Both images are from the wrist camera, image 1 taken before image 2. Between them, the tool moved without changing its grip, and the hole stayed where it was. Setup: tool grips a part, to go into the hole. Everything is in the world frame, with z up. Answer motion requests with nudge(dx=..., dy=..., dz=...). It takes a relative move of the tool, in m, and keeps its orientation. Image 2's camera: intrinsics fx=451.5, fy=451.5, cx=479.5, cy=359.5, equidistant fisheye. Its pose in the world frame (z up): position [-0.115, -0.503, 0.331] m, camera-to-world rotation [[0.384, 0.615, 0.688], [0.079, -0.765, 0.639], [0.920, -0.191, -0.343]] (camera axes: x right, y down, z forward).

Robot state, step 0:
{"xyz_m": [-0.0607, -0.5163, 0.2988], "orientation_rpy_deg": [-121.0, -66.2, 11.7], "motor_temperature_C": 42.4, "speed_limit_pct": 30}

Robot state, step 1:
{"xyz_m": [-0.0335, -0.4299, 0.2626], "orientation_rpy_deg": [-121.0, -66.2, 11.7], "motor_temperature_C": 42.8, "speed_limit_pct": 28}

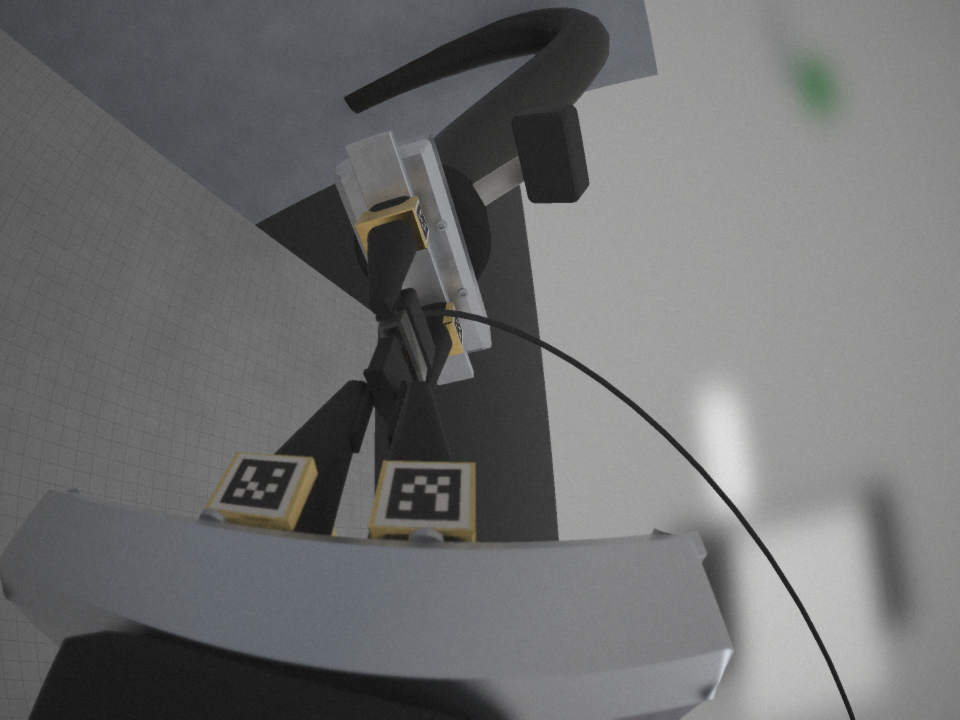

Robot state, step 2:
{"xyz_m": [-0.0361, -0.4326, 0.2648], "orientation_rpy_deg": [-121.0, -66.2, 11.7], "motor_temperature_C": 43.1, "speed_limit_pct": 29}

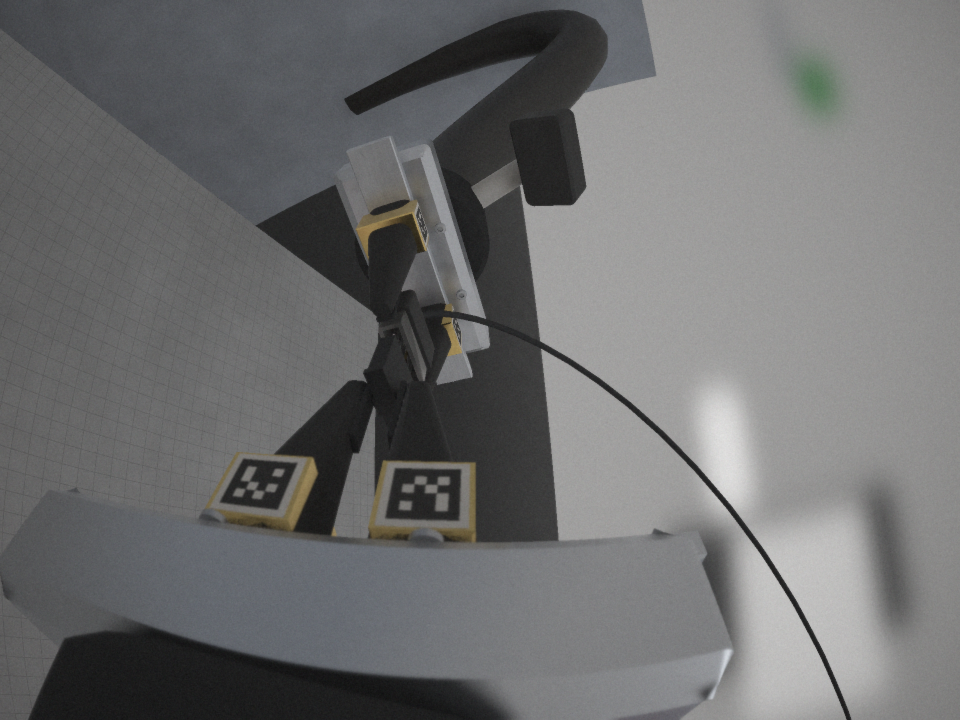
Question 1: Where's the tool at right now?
[-0.0361, -0.4326, 0.2648]
